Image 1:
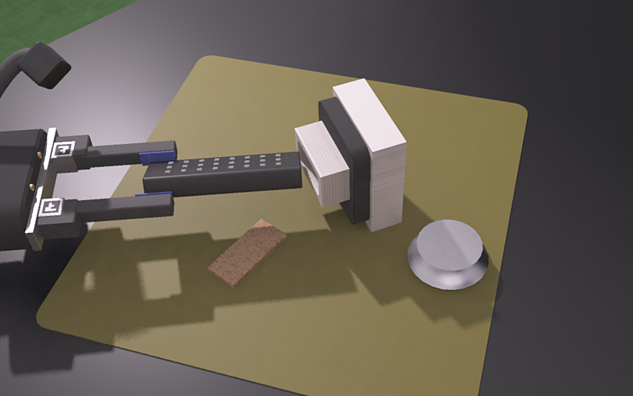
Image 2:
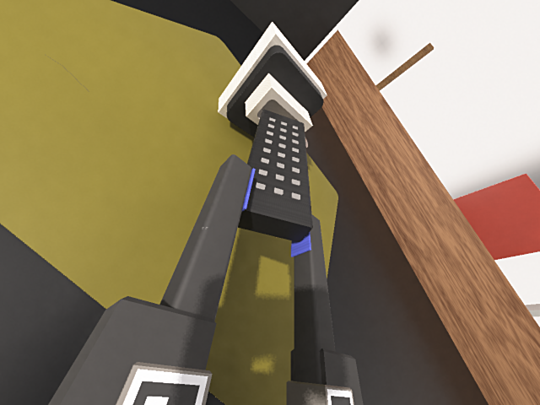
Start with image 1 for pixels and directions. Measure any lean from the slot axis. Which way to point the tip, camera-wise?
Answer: Away from the camera.

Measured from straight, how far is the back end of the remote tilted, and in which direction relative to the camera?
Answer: 10°, away from the camera

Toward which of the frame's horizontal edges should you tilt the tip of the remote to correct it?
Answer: Toward the top edge

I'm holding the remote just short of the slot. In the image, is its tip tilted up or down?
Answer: Down

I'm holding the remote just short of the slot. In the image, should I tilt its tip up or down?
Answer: Up
